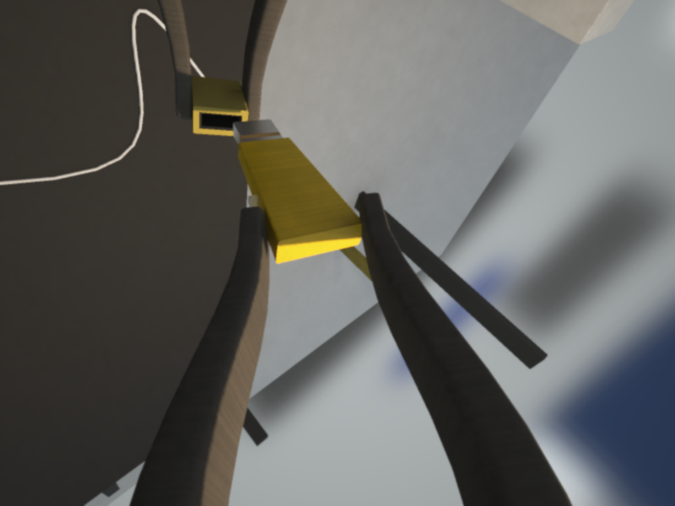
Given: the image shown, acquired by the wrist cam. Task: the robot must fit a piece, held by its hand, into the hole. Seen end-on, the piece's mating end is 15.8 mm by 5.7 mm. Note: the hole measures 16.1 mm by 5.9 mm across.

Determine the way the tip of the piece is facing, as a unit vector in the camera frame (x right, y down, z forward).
[-0.43, -0.71, 0.56]
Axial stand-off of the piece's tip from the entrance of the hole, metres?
0.0123 m
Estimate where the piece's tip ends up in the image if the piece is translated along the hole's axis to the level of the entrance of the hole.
(247, 111)
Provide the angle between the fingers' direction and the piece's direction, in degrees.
20.2
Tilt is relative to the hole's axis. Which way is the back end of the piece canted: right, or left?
It's canted right.
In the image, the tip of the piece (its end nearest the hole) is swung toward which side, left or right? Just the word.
left
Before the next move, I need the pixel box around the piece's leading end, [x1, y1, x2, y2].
[233, 119, 269, 134]
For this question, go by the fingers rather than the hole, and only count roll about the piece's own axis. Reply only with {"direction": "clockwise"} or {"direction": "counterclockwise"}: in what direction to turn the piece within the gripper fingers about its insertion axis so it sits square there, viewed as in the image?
{"direction": "counterclockwise"}
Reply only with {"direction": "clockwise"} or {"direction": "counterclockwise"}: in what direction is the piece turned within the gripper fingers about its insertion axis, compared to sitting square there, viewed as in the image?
{"direction": "clockwise"}
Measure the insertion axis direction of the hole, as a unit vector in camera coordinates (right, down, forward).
[-0.26, -0.73, 0.63]
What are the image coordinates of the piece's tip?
(251, 126)
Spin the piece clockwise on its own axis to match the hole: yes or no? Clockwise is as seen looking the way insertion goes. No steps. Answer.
yes
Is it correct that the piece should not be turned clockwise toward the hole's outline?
No
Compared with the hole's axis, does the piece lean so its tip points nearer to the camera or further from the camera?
nearer
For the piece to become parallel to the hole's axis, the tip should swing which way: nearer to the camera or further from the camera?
further
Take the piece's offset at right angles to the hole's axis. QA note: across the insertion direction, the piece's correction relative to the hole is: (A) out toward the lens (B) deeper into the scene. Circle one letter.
B
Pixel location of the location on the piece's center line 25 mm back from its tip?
(272, 162)
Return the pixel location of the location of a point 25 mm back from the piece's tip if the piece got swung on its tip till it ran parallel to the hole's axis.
(261, 162)
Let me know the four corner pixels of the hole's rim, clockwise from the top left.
(201, 114), (240, 117), (239, 129), (201, 126)
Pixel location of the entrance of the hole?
(220, 122)
